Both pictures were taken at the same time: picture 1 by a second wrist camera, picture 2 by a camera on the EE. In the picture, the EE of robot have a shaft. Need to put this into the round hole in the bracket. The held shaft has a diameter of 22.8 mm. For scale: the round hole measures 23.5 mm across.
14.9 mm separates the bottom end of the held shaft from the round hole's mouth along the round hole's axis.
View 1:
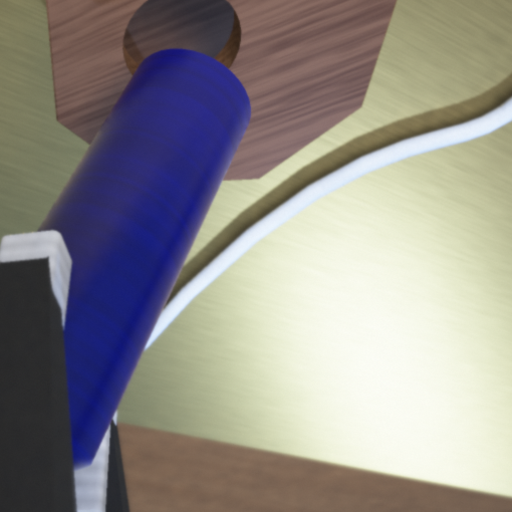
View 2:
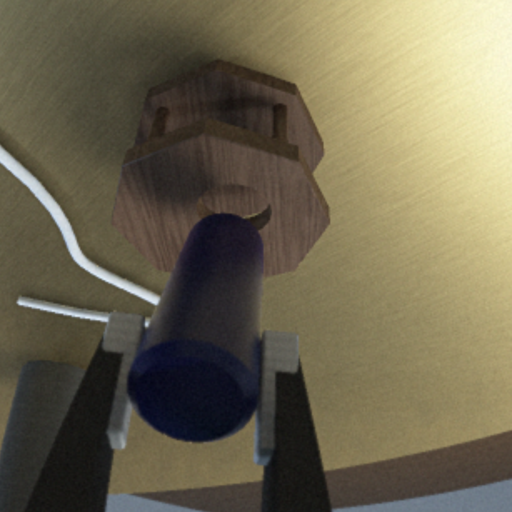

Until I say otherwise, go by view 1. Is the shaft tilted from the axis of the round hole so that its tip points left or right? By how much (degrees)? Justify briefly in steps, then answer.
Tip at [194, 93]
50 mm back along its center line: [75, 315]
If it were straight, that would be at [247, 309]
The difference has a component of 173.4 px left
At about 7.02 px/mm, that's 173.4 / 7.02 = 24.7 mm
Its tail end leans asin(24.7 / 50) = 30° that way, so its tip points right
So: Right, 30 deg
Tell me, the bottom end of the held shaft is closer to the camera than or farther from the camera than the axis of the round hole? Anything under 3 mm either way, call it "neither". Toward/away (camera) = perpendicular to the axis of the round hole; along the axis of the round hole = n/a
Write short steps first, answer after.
View 1: tip at [194, 93], round hole at [181, 44]
View 2: tip at [225, 247], round hole at [234, 211]
Let g be the gap along the axis, d the offset away from view 1's camera, and s the offset to the right in view 1
s ≈ 0.0 mm
In view 1 it looks 9.1 mm out along the axis: 0.52 g + 0.85 d = 9.1
In view 2 it looks 10.9 mm out along the axis: 0.73 g + 0.02 d + 0.68 s = 10.9
Solving: g = 14.9 mm, d = 1.6 mm
So: neither
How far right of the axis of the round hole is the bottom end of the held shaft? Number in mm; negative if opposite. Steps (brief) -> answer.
Tip at [194, 93], round hole at [181, 44]
Gap along the axis ≈ 14.9 mm
Pushed straight in, it lands at [183, 51]
Its miss has a component of 0.2 px right
Scale that way ≈ 5.12 px/mm
Offset = 0.2 / 5.12 = 0.0 mm
So: 0.0
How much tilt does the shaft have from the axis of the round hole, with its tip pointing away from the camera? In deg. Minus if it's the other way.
-2
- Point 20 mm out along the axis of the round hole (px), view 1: [196, 103]
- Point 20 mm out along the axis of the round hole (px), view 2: [229, 262]
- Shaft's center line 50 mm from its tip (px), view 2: [204, 338]
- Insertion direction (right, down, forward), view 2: [0.07, -0.83, 0.55]
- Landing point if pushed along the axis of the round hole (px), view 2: [228, 211]
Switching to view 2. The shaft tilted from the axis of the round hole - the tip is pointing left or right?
Right
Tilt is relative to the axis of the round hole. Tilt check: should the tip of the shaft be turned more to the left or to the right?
left
